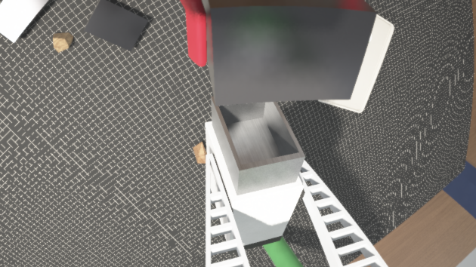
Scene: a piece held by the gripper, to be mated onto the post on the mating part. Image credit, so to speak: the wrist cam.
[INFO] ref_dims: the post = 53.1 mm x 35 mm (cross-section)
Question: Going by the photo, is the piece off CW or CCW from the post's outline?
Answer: It's off 8.5° CW.
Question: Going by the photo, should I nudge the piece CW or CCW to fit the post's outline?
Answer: Nudge it 8.5° CCW.
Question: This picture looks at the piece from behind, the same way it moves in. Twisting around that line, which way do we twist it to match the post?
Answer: Counterclockwise.
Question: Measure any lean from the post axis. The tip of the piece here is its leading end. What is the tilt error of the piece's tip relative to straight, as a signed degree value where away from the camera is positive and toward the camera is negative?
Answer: -3.0°
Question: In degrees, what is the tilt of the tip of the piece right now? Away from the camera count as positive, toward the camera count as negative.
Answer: -3.0°
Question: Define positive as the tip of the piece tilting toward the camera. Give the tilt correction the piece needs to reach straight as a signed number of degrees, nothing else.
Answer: -3.0
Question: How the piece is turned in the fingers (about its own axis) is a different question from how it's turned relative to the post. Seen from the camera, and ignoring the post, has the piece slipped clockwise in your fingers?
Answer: Yes
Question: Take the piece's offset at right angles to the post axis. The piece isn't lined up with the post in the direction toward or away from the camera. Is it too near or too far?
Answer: Too near
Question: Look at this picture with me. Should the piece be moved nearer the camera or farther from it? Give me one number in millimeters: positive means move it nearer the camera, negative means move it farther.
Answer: -19.1 mm
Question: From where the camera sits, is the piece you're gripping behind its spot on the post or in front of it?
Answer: In front
